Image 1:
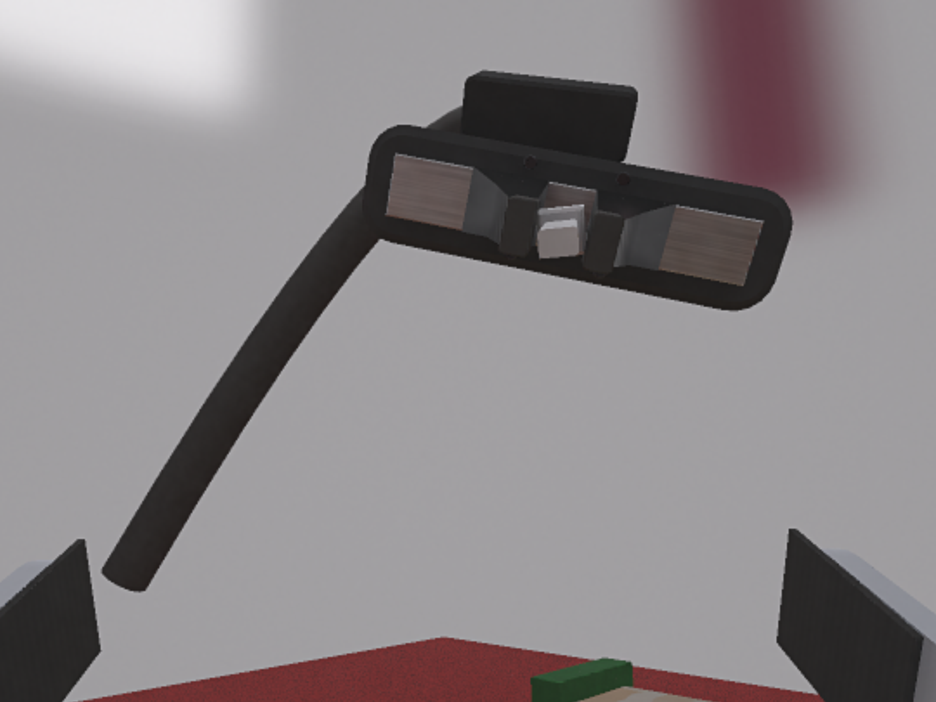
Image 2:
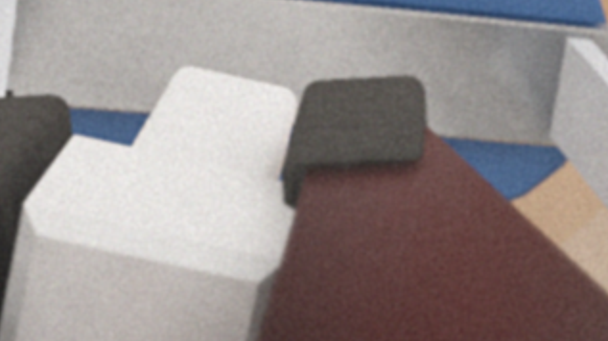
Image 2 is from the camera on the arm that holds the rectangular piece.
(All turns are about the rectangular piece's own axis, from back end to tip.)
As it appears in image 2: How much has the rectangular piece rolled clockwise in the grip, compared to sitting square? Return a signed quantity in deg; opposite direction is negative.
16
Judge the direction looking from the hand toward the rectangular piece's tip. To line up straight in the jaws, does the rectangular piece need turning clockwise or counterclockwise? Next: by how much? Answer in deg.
Counterclockwise, 16°
